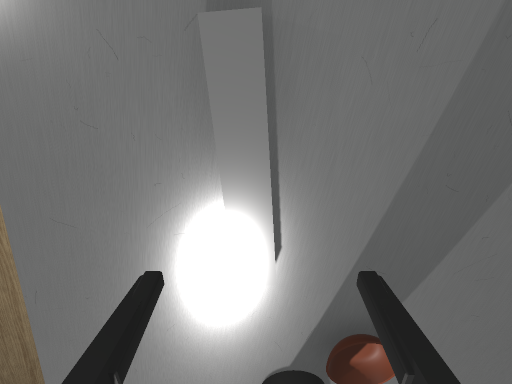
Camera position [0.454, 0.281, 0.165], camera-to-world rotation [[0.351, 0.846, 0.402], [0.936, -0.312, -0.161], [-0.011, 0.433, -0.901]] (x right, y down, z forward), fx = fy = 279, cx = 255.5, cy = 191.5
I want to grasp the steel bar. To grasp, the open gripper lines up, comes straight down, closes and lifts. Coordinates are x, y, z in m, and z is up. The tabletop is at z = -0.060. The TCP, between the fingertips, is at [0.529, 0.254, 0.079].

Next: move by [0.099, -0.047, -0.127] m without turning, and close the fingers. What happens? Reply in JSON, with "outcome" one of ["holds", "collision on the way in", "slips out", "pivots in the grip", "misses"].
{"outcome": "pivots in the grip"}

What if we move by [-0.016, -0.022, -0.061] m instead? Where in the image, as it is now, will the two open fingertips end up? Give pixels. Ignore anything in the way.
[150, 195] and [282, 194]

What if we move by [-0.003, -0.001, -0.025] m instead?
[175, 237] and [338, 237]
